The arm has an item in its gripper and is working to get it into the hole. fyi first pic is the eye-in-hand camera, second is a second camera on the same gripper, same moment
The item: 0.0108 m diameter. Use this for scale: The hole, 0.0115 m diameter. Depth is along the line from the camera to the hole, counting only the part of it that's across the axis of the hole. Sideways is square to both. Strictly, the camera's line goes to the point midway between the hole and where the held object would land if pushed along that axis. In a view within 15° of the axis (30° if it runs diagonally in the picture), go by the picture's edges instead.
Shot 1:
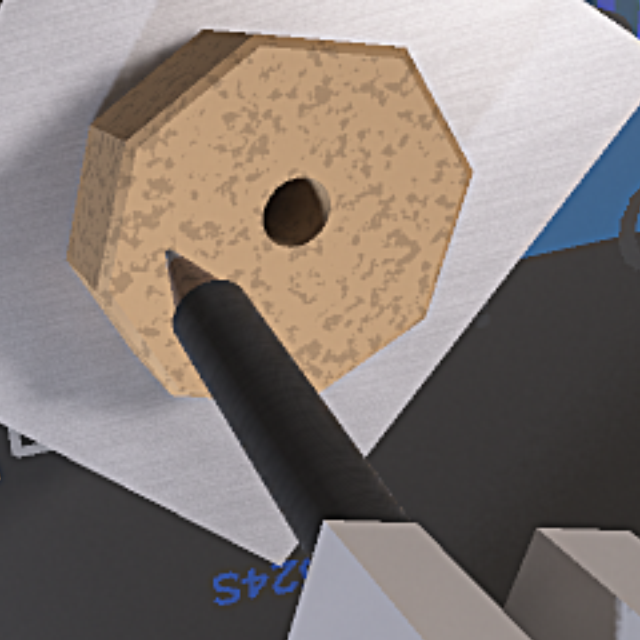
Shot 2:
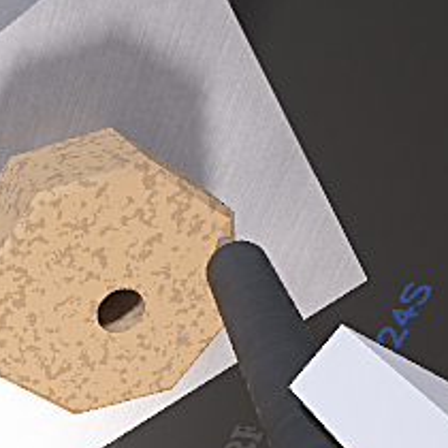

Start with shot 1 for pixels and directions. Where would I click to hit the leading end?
[168, 251]
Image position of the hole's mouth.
[296, 212]
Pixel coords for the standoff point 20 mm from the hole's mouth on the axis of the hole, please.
[342, 233]
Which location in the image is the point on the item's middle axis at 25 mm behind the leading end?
[220, 330]
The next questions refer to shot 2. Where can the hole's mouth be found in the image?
[120, 311]
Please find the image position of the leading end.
[221, 236]
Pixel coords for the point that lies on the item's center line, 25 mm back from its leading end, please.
[240, 277]
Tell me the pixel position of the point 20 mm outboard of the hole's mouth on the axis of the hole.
[148, 348]
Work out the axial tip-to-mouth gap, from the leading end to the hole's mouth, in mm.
22.5
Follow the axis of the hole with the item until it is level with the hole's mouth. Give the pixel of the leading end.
[181, 201]
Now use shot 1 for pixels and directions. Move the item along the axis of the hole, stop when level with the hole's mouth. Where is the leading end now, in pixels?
[134, 226]
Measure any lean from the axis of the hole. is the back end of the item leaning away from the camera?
yes
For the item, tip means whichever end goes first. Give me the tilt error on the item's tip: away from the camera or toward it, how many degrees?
Toward the camera, 10°
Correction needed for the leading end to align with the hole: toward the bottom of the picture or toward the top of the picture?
up
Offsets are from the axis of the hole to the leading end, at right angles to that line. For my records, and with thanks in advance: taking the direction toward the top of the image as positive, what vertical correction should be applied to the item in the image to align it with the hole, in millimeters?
+14.2 mm
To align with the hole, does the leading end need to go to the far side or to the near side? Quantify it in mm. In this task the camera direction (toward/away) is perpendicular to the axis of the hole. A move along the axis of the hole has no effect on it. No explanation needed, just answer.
23.8 mm to the far side
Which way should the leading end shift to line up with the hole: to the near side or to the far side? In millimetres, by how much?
23.8 mm to the far side
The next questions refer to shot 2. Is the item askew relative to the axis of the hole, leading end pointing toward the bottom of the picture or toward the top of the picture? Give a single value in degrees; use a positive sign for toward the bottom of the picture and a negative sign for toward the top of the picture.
2
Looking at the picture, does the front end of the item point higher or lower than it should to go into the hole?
lower
